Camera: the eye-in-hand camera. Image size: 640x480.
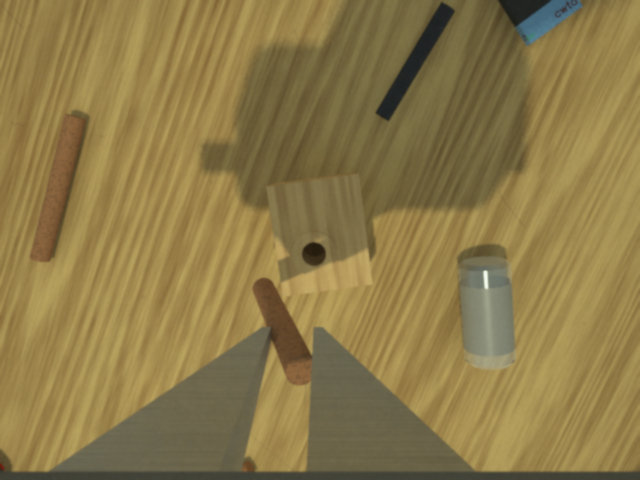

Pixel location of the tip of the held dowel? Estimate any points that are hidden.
(263, 288)

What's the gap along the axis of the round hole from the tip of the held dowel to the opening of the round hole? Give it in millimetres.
Hard to tell when looking along the axis: roughly 0 to 13 mm. A look from the side would settle it.

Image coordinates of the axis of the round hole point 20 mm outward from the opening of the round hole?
(313, 263)

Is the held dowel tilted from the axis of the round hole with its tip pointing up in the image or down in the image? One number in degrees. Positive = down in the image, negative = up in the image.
-5

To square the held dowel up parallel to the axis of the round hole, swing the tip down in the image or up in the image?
down

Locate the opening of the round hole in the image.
(314, 254)

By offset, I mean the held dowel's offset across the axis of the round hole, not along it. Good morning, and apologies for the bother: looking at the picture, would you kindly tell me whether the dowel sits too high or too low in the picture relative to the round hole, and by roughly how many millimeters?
Too low, by 13.0 mm

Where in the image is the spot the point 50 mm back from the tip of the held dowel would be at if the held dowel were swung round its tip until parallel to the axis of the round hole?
(245, 328)

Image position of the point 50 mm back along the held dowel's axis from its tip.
(286, 339)

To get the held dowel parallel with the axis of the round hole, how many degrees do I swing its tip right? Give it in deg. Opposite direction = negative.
+15

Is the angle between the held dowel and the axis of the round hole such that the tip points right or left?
left

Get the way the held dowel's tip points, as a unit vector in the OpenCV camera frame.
[-0.26, -0.23, 0.94]

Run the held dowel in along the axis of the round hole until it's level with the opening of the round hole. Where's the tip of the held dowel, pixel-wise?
(265, 283)
